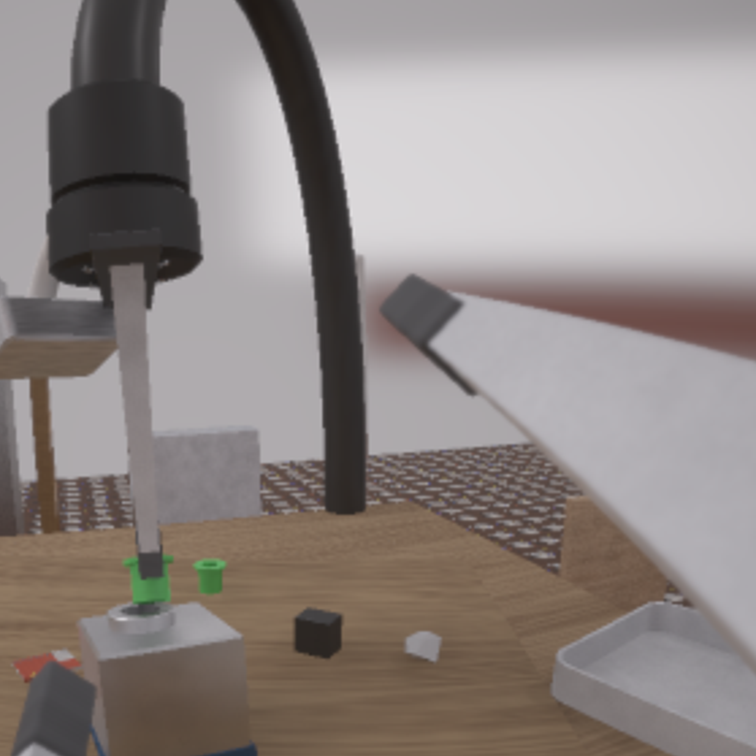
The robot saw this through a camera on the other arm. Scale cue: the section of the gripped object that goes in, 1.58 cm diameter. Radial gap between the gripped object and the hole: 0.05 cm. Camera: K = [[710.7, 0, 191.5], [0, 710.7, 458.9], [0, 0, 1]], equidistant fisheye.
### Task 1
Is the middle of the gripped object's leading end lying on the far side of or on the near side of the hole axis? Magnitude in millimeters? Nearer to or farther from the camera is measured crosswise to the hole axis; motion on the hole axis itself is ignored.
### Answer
Unclear from this view: probably between 12 mm to the near side and 7 mm to the far side. I'd look again from closer, or from another side.
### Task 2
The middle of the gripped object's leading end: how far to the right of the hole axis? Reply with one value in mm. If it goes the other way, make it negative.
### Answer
+5
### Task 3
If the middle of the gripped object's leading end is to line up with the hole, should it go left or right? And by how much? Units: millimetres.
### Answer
left, 5 mm
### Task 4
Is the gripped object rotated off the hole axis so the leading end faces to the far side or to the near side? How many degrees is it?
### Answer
near side, 19.3 degrees
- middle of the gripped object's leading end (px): (152, 602)
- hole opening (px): (140, 609)
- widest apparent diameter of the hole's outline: 40 px
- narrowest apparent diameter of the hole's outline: 10 px
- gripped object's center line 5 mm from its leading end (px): (151, 590)
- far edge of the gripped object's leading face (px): (152, 603)
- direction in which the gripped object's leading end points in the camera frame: [0.10, 0.95, -0.28]
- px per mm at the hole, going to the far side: 0.6
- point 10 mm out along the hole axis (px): (137, 586)
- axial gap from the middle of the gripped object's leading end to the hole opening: 3 mm
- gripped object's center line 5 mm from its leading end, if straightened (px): (151, 590)
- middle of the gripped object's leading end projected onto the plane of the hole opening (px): (152, 608)
